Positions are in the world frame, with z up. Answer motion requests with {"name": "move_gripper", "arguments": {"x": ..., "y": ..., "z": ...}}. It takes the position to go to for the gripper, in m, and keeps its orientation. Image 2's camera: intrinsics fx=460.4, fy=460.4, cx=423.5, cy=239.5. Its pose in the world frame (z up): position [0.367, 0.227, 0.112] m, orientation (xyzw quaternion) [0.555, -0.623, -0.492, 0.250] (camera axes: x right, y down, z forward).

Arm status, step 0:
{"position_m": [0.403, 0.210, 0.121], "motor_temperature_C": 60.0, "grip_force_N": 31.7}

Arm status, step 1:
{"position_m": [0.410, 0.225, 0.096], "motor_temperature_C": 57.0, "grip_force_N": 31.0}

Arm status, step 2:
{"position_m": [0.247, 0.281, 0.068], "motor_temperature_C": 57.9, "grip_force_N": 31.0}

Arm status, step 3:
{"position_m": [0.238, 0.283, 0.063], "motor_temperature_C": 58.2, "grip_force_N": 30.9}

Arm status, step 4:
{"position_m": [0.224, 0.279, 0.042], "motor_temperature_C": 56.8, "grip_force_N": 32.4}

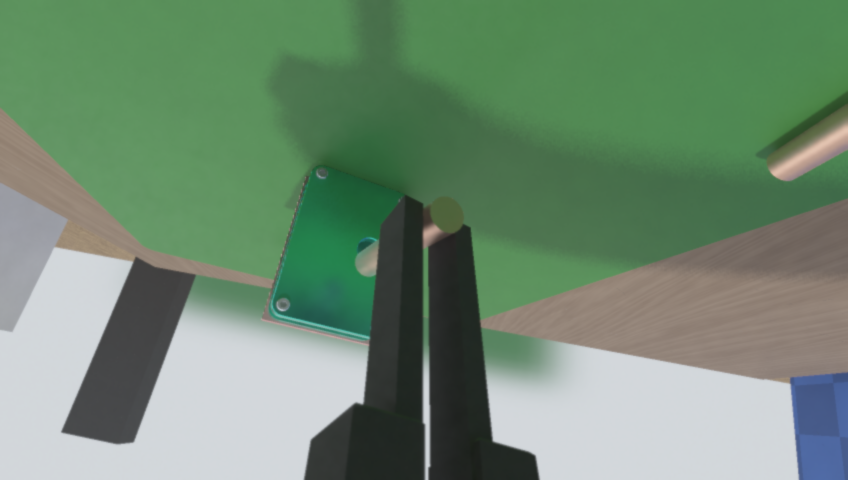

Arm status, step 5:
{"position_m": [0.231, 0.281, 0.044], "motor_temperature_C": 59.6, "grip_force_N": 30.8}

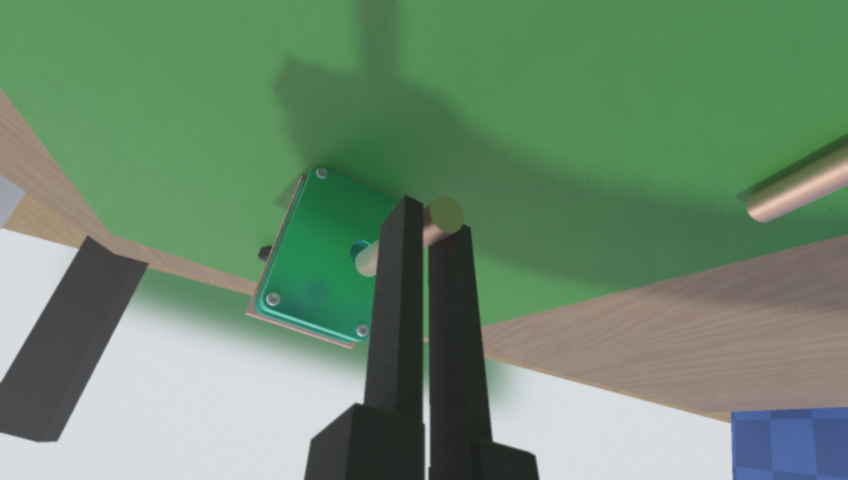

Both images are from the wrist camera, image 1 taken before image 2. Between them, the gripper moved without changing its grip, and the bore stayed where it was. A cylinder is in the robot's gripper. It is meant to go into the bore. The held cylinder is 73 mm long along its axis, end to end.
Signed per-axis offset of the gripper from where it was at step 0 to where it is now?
[-0.172, 0.071, -0.077]
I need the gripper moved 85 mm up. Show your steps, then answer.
Now at [0.231, 0.281, 0.044]
Move by [0.000, 0.000, 0.085]
x: 0.231 + 0.000 = 0.231
y: 0.281 + 0.000 = 0.281
z: 0.044 + 0.085 = 0.129
Answer: {"name": "move_gripper", "arguments": {"x": 0.231, "y": 0.281, "z": 0.129}}
